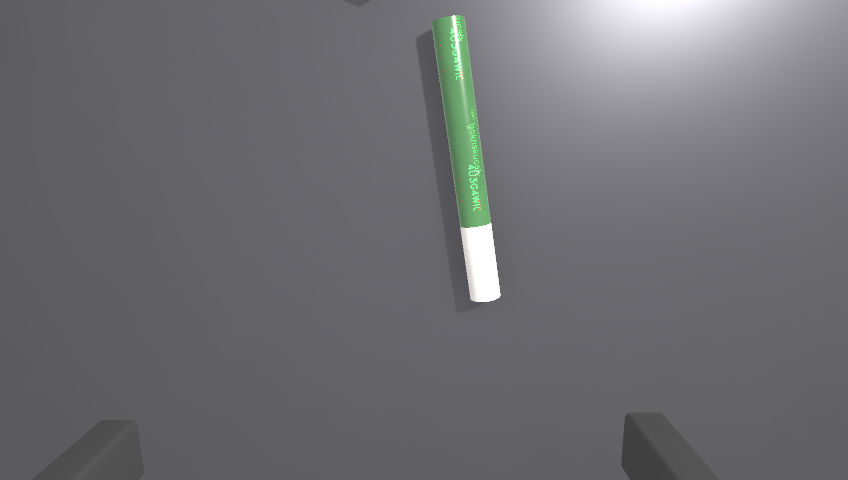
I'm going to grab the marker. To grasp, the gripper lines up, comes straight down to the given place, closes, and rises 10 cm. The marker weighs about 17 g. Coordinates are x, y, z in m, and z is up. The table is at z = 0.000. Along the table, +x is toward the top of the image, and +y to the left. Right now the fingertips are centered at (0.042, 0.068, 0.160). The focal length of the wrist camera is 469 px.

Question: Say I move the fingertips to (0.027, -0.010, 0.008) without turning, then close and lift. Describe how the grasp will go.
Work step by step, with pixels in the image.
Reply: Open fingertips: (455, 294) and (647, 291)
Their height above the table: 0.008 m
Way in: clear.
The fingers overlap it by 0.008 m from their tips.
They only catch its edge, so the first finger pushes it aside.
Answer: A finger catches its edge, and pushes it aside.

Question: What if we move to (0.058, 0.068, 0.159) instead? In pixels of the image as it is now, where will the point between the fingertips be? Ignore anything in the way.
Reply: (380, 374)

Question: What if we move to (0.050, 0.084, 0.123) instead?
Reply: (335, 338)
